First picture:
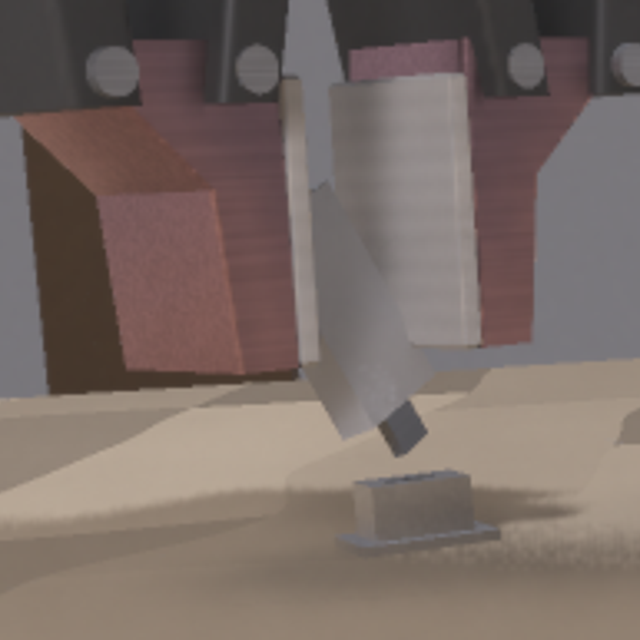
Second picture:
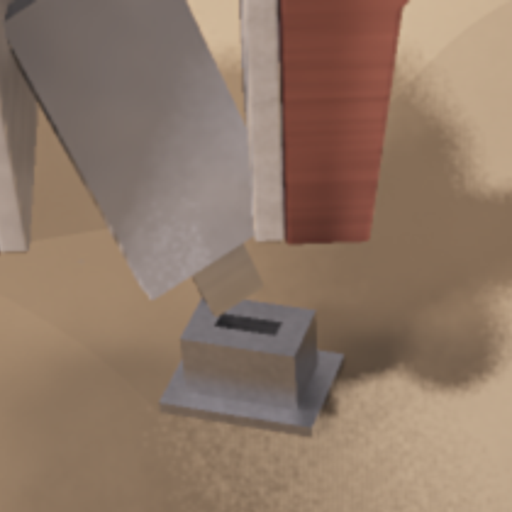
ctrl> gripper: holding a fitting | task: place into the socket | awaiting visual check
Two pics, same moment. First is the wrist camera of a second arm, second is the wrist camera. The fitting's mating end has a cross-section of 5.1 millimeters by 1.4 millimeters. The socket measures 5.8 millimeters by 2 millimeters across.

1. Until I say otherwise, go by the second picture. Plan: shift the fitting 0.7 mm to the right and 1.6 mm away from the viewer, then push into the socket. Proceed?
No. Swing the fitting's back end 22° to the right and 11° toward the viewer, pivoting on its bottom. Twist it 39° clockwise, as seen from its back end. Then make that move, and guide it straight in.
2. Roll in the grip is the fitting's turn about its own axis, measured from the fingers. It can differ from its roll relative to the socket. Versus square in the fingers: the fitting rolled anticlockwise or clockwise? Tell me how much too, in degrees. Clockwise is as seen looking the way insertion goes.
Anticlockwise, 17°
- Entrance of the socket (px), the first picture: (411, 478)
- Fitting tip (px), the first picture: (412, 445)
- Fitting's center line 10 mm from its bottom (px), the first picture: (365, 362)
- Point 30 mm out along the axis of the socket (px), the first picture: (386, 190)
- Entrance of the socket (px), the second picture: (248, 324)
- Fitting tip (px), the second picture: (237, 300)
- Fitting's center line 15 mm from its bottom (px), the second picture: (153, 135)
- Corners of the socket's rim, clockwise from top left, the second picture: (221, 313), (282, 322), (275, 336), (214, 326)
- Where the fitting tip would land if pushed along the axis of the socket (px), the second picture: (240, 335)
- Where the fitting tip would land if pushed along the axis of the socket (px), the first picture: (415, 480)
